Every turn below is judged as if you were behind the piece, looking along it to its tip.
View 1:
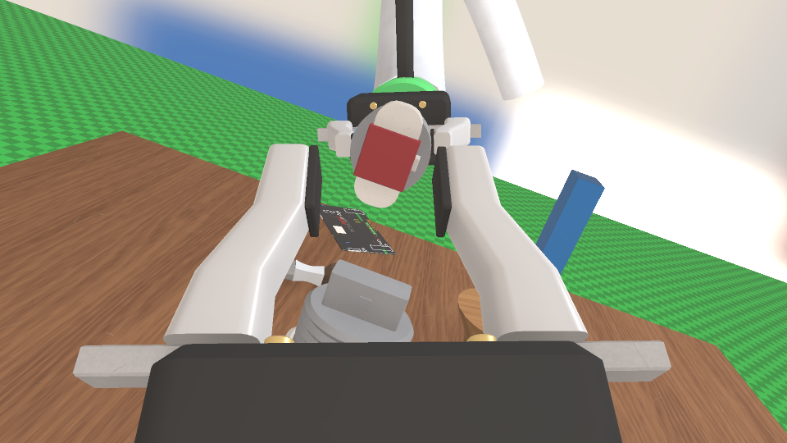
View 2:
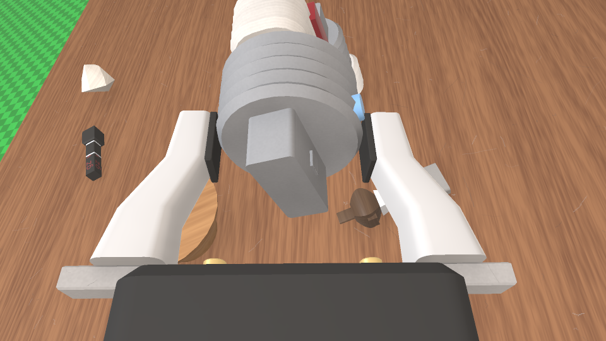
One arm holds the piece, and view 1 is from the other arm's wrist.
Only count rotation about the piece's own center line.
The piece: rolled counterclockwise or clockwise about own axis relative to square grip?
Counterclockwise
